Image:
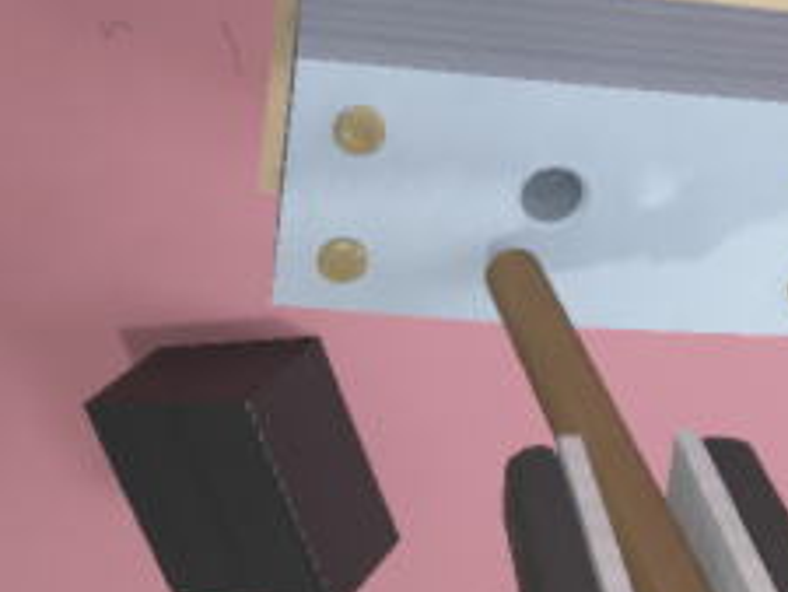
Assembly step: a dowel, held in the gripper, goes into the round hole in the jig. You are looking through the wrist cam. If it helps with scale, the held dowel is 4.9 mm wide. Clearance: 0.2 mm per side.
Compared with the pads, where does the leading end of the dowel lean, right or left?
Left

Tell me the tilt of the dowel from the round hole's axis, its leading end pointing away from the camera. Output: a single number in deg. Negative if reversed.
+1

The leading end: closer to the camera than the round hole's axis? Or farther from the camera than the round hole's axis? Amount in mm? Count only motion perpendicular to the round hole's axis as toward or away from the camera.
Farther, 4.4 mm

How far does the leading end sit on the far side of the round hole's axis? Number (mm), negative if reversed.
+4.4

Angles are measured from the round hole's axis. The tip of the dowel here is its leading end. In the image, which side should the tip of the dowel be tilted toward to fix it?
Right

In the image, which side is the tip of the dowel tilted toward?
Left
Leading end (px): [511, 271]
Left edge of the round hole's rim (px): [521, 207]
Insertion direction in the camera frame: [0.00, -0.38, 0.92]
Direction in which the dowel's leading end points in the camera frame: [-0.13, -0.33, 0.94]
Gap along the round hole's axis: 2.3 mm
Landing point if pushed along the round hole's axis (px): [508, 256]
